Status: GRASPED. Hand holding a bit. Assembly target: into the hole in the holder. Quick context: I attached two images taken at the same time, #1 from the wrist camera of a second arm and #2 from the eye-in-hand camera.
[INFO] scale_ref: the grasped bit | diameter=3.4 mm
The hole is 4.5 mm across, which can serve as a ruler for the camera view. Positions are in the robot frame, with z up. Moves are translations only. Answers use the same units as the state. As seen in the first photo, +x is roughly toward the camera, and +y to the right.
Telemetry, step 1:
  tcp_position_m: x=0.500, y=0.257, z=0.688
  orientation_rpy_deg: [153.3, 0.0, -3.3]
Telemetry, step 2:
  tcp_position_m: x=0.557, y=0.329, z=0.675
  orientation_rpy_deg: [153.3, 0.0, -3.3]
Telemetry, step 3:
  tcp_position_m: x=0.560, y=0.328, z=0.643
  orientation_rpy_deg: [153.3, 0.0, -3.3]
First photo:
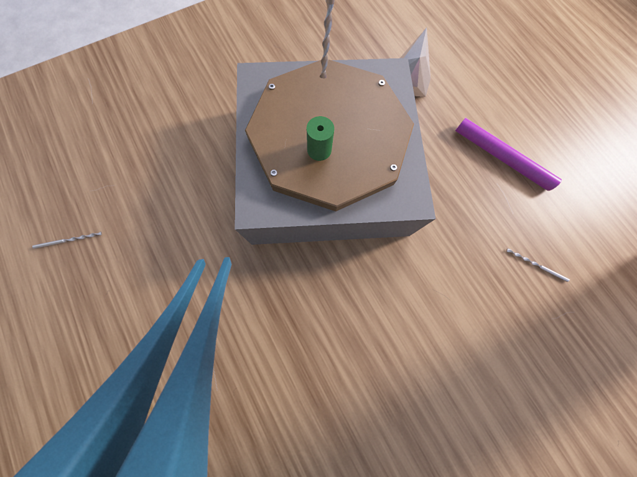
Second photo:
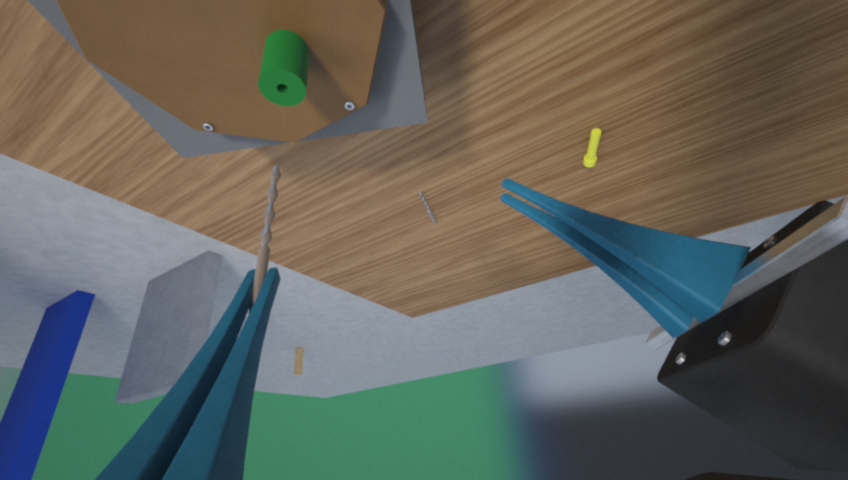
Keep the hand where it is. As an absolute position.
x=0.560, y=0.328, z=0.643

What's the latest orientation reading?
[153.3, 0.0, -3.3]

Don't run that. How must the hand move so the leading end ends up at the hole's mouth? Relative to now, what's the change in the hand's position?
x=-0.002, y=0.000, z=-0.041
